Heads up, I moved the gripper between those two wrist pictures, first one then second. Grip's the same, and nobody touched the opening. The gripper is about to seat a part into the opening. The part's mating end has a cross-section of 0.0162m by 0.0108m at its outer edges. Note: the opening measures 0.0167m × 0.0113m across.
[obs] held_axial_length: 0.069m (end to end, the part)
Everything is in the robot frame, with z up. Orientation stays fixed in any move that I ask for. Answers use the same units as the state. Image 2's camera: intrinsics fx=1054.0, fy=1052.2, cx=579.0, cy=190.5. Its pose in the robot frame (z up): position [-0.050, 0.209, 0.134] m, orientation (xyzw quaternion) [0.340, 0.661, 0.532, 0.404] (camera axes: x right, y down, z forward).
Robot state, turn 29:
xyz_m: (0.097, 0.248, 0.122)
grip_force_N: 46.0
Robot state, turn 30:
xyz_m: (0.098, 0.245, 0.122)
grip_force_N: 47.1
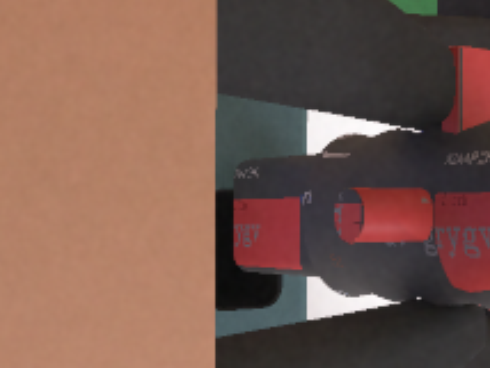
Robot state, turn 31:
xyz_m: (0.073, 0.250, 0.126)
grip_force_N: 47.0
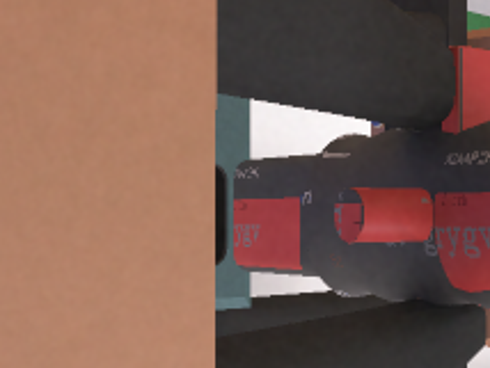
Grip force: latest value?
47.0 N
